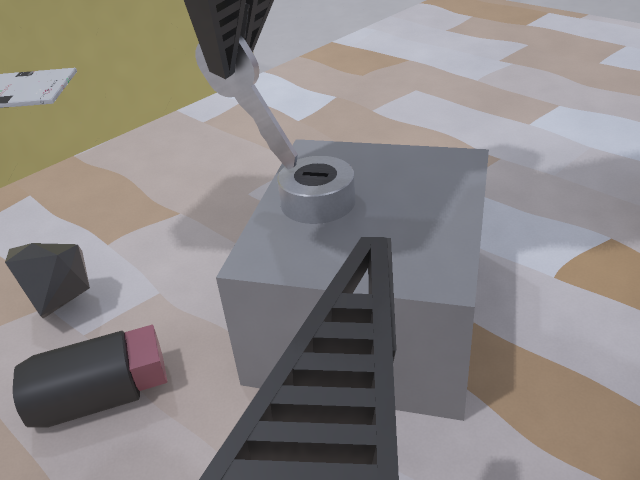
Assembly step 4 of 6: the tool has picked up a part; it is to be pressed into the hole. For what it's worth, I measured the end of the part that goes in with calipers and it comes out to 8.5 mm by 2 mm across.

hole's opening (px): (315, 174)
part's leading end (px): (292, 167)
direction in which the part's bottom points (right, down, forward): [0.52, 0.80, 0.30]
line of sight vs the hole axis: 59°
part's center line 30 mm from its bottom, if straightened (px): (282, 83)
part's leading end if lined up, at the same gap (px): (315, 169)
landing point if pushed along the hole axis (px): (292, 172)

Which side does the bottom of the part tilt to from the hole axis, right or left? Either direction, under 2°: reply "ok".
right

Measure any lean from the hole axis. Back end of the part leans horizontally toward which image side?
Left

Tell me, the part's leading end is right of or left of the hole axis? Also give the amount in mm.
left, 7 mm

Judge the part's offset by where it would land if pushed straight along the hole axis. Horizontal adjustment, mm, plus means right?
7 mm

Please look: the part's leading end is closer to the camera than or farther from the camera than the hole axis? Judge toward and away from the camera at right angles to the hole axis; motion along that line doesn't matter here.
farther

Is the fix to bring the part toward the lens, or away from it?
Toward the lens, 3 mm.

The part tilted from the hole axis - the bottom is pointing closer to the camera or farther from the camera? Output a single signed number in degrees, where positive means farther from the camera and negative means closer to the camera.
-18

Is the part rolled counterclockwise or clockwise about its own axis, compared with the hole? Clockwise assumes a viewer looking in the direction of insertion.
clockwise
